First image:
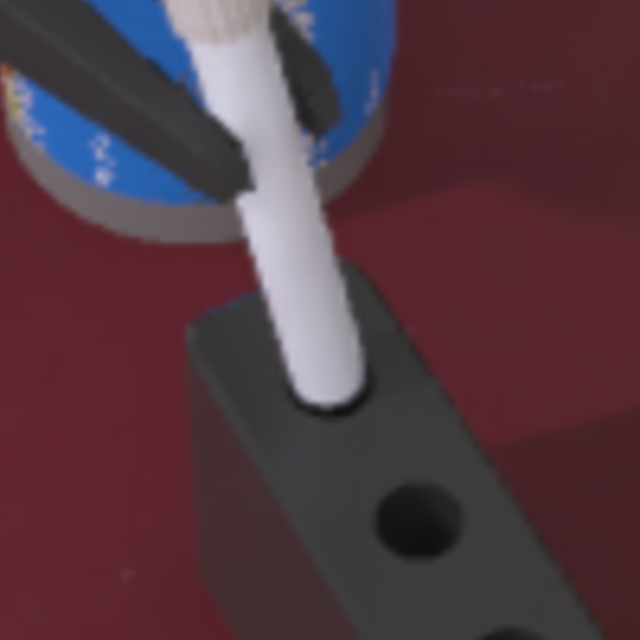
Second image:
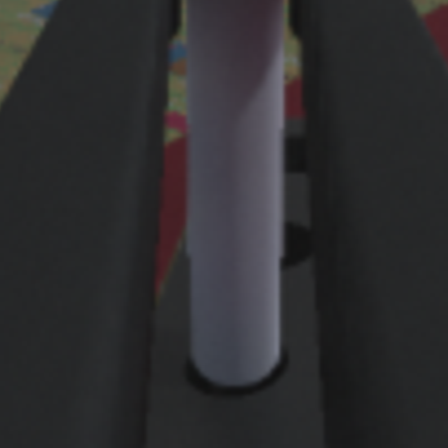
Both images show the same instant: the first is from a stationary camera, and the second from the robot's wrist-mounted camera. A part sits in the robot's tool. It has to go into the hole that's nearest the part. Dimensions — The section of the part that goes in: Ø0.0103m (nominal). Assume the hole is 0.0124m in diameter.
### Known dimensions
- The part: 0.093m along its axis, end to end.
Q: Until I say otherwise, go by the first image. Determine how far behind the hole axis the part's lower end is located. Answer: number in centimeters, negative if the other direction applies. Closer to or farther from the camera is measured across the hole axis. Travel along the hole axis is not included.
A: 0.00

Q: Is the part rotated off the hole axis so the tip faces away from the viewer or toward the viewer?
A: toward

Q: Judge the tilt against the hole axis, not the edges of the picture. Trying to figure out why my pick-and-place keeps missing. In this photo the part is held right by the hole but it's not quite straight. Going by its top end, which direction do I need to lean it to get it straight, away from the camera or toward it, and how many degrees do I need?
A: Toward the camera, 2°

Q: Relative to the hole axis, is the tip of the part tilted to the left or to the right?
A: right

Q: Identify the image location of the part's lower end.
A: [330, 377]

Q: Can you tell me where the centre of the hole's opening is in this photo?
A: [330, 381]

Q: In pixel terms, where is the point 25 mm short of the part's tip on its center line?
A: [297, 268]

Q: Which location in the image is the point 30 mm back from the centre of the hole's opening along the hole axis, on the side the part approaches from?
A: [329, 252]

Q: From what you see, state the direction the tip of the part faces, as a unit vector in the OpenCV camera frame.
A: [0.16, 0.68, 0.72]

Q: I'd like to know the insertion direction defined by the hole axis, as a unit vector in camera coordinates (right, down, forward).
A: [-0.01, 0.67, 0.74]

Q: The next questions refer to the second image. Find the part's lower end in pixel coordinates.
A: [235, 357]

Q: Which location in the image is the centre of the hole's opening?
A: [236, 364]

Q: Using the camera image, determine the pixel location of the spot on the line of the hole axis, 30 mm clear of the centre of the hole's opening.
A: [205, 136]

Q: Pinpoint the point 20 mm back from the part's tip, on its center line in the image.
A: [235, 220]

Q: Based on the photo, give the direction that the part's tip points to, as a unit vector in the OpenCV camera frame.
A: [0.00, 0.90, 0.44]

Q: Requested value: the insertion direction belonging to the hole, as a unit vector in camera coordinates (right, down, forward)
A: [0.12, 0.94, 0.32]

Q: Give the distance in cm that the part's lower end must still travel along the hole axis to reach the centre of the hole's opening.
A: 0.09 cm

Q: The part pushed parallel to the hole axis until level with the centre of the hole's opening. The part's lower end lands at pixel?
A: [236, 364]

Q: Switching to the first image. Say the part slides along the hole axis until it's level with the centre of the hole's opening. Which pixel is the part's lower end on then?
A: [330, 381]

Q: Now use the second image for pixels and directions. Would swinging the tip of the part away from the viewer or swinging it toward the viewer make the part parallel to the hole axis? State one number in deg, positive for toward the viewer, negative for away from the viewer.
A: 8
